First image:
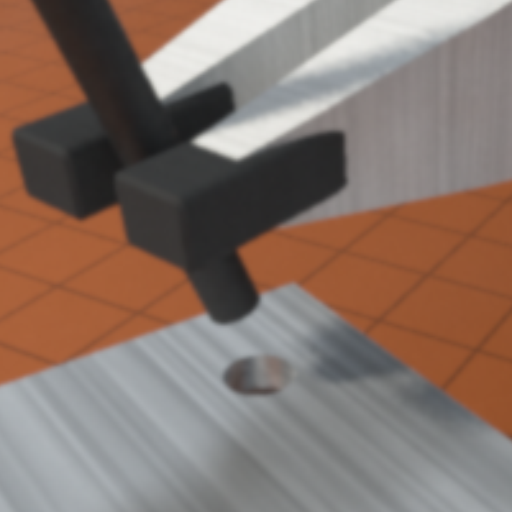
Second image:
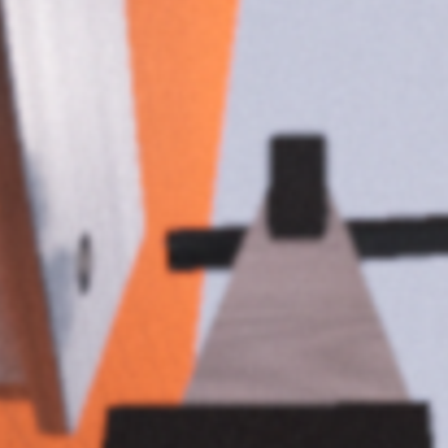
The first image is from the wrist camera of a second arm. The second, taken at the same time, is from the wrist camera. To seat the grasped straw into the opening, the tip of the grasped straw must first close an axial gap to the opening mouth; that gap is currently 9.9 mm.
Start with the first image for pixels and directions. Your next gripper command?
Tilt the grasped straw's back end 19 degrees to the right and 3 degrees further from the camera, pivoting on its leading end. Move the grasped straw 1.9 mm to the right and 1.6 mm further from the camera. Then slide it straight in.
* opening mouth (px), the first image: (259, 374)
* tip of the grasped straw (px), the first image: (235, 306)
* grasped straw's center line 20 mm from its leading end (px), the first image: (145, 138)
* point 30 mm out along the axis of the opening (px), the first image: (238, 110)
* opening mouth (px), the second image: (84, 263)
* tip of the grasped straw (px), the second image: (167, 251)
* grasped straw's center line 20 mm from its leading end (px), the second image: (325, 242)
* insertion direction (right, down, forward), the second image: [-1.00, -0.02, 0.06]
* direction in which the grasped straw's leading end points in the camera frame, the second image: [-0.96, 0.05, -0.27]
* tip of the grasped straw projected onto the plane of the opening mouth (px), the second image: (88, 249)
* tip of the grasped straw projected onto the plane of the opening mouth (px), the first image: (242, 384)

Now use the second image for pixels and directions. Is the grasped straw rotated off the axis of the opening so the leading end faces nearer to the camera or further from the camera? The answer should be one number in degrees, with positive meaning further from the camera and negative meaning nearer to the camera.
-19

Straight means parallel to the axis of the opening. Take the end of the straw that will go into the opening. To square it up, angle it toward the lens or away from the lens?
Away from the lens
